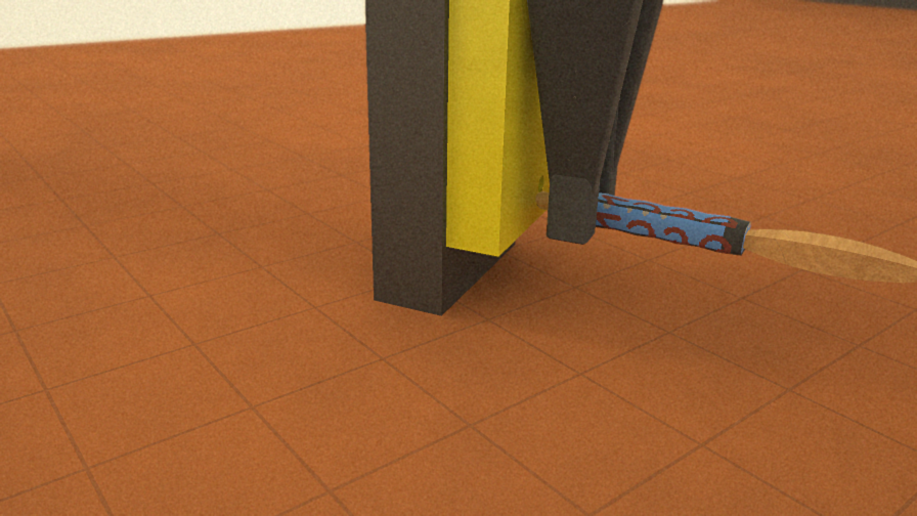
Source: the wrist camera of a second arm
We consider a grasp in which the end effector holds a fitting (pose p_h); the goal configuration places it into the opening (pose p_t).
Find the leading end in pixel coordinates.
(537, 198)
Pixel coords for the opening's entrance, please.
(541, 184)
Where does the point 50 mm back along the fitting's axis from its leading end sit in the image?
(738, 237)
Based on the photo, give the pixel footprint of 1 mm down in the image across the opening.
3.9
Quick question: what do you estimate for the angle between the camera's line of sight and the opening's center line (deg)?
73°
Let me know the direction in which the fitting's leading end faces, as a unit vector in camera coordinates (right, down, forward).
[-0.87, -0.21, 0.45]
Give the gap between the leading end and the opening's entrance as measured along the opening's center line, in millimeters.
0.3 mm
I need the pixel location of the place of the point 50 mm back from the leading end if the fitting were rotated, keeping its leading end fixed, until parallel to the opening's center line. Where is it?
(741, 230)
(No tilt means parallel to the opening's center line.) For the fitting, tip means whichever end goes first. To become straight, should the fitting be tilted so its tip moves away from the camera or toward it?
It should be tilted so its tip moves toward the camera.
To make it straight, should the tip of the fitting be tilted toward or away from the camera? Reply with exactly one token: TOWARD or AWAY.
TOWARD
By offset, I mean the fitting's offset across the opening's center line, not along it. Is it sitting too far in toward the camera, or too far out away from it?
Too far in toward the camera
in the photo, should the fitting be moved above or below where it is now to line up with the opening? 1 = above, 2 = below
1
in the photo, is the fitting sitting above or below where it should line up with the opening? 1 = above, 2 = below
2
